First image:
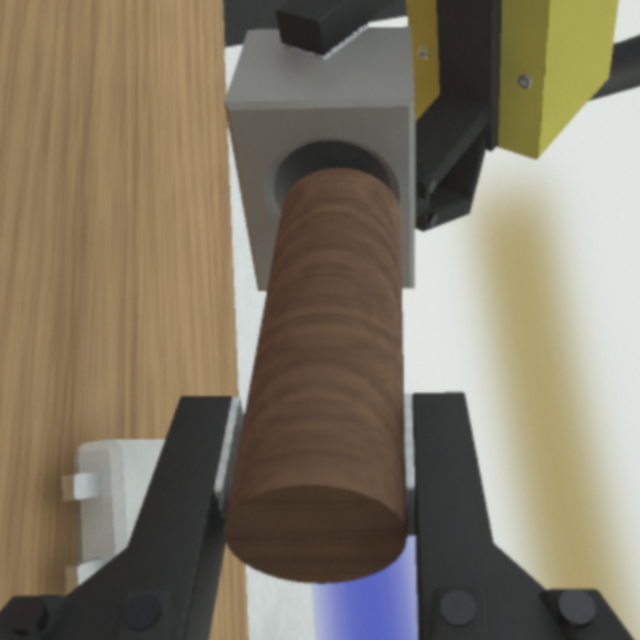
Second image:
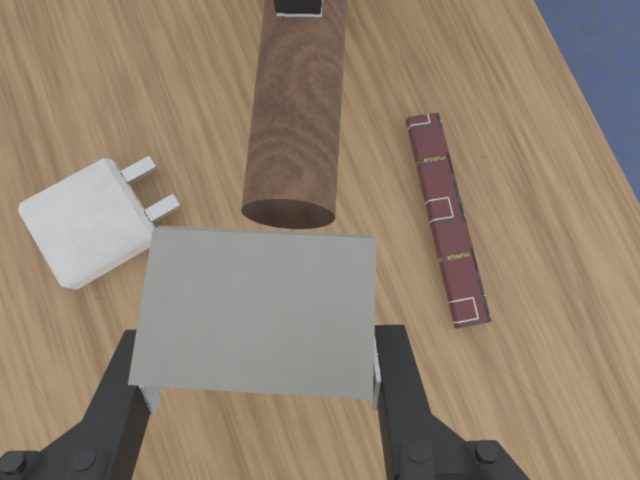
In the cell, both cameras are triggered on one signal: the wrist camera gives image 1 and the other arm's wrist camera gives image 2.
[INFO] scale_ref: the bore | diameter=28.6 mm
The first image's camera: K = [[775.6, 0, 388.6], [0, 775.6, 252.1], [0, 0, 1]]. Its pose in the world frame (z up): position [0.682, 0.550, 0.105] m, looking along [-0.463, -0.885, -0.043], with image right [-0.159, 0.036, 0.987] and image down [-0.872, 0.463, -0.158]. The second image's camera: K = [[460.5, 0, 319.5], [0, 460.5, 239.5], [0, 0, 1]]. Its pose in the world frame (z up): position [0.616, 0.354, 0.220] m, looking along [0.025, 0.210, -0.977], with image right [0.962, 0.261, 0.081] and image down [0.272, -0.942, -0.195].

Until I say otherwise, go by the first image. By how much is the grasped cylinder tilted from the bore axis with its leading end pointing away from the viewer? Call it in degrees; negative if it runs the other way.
0
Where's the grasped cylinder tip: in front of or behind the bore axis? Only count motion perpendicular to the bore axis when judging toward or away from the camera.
In front
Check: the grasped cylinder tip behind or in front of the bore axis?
In front
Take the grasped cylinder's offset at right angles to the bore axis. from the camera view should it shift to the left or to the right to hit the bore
to the left
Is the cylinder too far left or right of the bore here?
right
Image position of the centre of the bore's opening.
[332, 195]
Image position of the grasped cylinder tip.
[341, 218]
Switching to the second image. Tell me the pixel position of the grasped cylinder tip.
[288, 215]
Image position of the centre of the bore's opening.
[285, 248]
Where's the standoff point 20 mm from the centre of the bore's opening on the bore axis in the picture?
[290, 185]
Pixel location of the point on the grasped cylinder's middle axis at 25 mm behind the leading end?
[294, 138]
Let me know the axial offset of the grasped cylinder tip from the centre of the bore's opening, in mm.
9.5
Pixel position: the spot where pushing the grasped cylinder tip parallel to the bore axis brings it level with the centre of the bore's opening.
[285, 246]
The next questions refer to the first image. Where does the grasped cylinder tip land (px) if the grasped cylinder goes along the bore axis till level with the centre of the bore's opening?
[343, 194]
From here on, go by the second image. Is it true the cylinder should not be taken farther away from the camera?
No
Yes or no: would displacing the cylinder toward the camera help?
No
